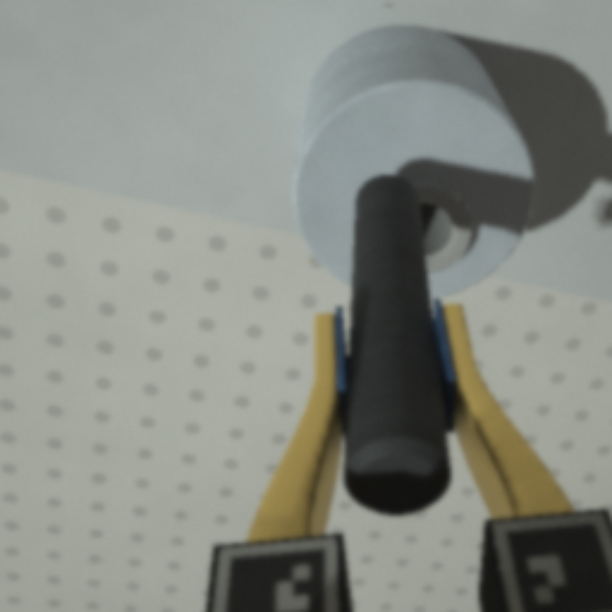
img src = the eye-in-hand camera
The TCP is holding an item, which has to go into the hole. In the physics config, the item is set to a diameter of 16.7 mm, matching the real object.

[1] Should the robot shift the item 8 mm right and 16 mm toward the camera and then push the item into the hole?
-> No. That move goes the wrong way. Shift the item 8 mm right and 16 mm away from the camera. Then push it straight in.
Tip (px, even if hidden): (387, 201)
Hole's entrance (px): (422, 233)
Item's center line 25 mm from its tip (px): (388, 248)
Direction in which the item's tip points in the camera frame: [-0.05, -0.53, 0.84]
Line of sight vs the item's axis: 26 degrees
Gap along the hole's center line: 9 mm
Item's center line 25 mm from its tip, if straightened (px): (392, 248)
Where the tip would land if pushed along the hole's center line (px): (385, 186)
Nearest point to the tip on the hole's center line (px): (426, 249)
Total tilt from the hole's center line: 2 degrees
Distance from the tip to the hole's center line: 18 mm
